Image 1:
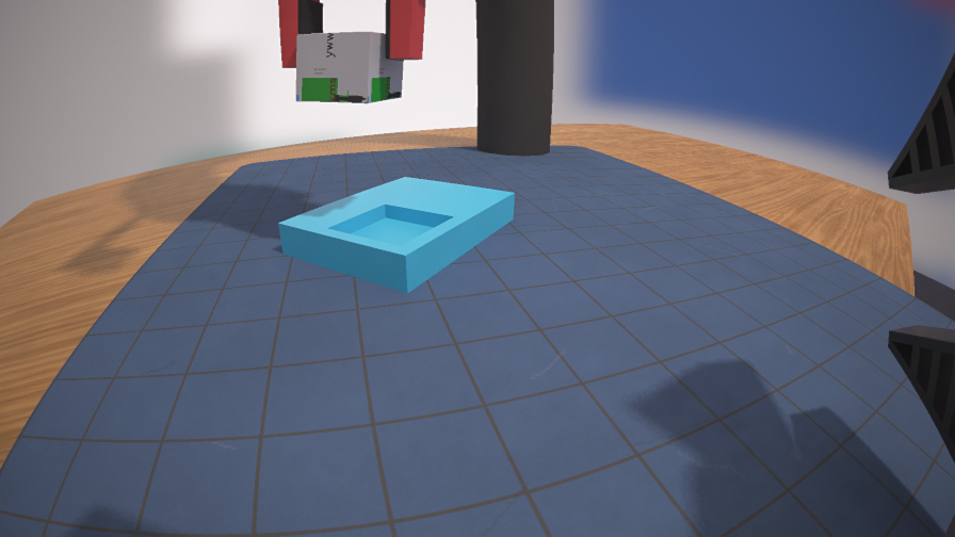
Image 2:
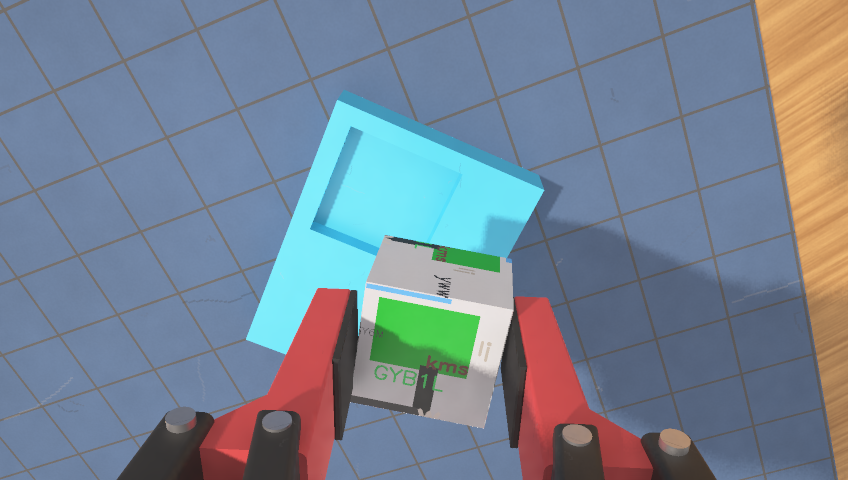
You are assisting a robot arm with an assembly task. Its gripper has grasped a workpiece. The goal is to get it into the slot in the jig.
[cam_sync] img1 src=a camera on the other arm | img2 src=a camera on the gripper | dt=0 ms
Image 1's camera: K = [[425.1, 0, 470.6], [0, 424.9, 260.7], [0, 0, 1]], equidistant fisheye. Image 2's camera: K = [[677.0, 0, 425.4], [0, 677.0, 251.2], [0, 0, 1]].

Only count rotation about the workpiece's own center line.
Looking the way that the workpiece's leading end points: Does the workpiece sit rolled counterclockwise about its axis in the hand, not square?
no
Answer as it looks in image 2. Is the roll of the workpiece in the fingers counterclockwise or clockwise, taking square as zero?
clockwise
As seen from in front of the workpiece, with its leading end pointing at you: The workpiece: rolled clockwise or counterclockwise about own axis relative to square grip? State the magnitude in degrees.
counterclockwise, 7.4°
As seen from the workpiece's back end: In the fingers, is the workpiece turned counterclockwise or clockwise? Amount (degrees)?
clockwise, 7.4°
